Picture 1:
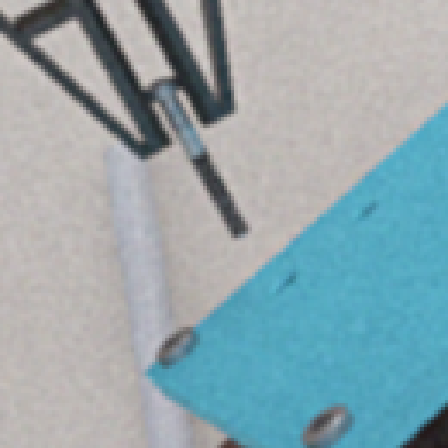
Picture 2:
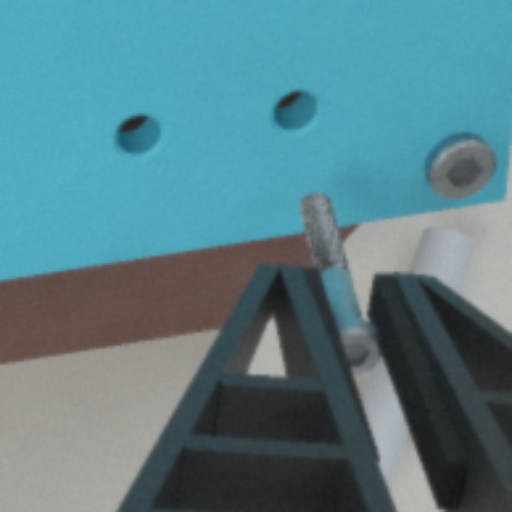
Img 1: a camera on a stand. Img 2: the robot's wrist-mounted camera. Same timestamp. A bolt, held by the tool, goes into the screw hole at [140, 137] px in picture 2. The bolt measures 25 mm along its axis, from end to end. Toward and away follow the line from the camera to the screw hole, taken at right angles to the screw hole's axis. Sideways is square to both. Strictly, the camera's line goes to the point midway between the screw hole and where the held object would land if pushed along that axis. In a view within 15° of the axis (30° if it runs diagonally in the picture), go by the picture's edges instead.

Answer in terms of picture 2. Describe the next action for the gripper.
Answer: Tilt the bolt's rear end 9° right and 8° away from the camera, pivoting on its leading end. Shift the bolt 11 mm left and 11 mm towards the camera. Then slide it straight in.

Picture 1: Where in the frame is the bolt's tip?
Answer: (241, 234)

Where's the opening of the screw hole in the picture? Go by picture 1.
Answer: (363, 211)

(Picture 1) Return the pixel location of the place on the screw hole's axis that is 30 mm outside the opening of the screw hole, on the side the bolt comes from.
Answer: (228, 48)

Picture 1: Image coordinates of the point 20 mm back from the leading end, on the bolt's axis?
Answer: (174, 111)

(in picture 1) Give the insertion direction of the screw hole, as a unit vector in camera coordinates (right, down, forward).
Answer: [0.55, 0.73, 0.41]

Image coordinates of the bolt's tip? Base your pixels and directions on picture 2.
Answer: (315, 205)

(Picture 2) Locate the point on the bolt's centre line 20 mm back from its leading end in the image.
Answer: (345, 322)

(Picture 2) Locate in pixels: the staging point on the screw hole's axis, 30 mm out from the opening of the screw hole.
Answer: (228, 322)

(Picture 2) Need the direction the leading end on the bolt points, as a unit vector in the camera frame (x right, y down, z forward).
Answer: [0.04, -0.52, 0.86]

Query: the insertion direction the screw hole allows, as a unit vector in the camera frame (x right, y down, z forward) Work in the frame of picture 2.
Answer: [-0.16, -0.55, 0.82]

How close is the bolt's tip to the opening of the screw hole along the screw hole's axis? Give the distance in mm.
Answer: 8 mm

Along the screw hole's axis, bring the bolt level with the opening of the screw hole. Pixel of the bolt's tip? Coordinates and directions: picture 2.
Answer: (289, 162)

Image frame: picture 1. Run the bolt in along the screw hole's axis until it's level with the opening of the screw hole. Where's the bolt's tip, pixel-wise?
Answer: (276, 275)

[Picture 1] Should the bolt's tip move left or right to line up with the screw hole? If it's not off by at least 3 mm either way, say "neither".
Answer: right
